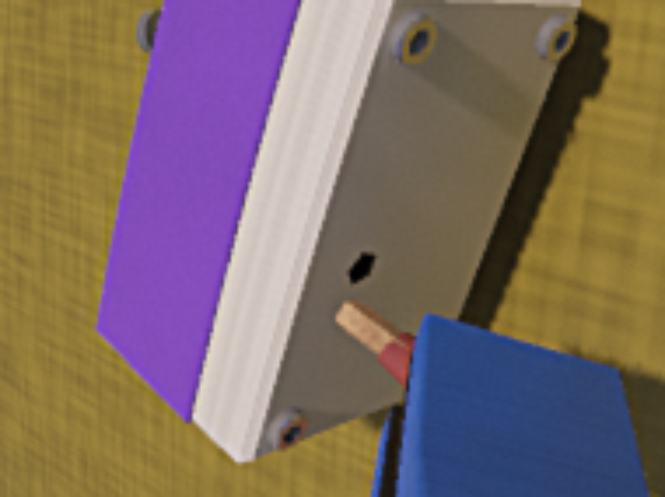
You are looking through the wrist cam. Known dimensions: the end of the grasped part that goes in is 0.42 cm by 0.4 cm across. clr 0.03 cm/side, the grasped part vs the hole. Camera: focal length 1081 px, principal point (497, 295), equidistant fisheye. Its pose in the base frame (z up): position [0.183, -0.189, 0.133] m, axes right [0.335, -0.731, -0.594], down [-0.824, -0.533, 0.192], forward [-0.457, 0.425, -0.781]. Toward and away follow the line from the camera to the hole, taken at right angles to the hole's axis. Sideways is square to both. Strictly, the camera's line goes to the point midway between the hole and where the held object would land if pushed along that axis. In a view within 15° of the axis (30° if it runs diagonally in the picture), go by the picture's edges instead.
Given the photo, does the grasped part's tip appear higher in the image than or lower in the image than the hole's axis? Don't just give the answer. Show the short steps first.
Tip at (347, 312), hole at (361, 268)
Gap along the axis ≈ 1.6 mm
Pushed straight in, it lands at (338, 305)
Its miss has a component of 43.7 px toward the bottom of the picture
Scale that way ≈ 8.04 px/mm
Offset = 43.7 / 8.04 = 5.4 mm
Final answer: Lower

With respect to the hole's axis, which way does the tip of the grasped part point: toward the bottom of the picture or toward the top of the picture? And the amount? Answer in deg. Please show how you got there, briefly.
Tip at (347, 312)
10 mm back along its center line: (405, 356)
If it were straight, that would be at (403, 357)
The difference has a component of 2.6 px toward the top of the picture
At about 8.34 px/mm, that's 2.6 / 8.34 = 0.3 mm
Its back end leans asin(0.3 / 10) = 2° that way, so its tip points toward the bottom of the picture
Final answer: Down, 2°

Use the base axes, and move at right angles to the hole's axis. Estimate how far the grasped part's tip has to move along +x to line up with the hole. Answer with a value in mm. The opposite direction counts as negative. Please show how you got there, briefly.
Move toward the bottom of the picture ≈ -5.4 mm, along [-0.82, 0.00, 0.58]
Move to the far side ≈ -1.2 mm, along [-0.58, 0.00, -0.82]
x: -5.4 × -0.82 + -1.2 × -0.58 = 5.1 mm
Final answer: 5.1

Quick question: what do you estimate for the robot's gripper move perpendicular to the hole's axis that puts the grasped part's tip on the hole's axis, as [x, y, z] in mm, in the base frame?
[5.1, 0.0, -2.2]

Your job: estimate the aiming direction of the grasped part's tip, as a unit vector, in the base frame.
[-0.01, 1.00, 0.04]

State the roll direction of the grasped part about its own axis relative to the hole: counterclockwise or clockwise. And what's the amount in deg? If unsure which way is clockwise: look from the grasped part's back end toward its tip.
Can't tell exactly from this view: probably between 24° clockwise and 22° counterclockwise. I'd look again from closer, or from another side.

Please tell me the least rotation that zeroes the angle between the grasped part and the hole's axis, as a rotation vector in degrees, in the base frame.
[-2, 0, 0]

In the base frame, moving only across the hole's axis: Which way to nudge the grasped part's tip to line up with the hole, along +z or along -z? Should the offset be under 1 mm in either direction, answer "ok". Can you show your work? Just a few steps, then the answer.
Move toward the bottom of the picture ≈ -5.4 mm, along [-0.82, 0.00, 0.58]
Move to the far side ≈ -1.2 mm, along [-0.58, 0.00, -0.82]
z: -5.4 × 0.58 + -1.2 × -0.82 = -2.1 mm
Final answer: -z

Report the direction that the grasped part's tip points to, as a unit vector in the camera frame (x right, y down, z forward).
[-0.76, -0.52, 0.40]
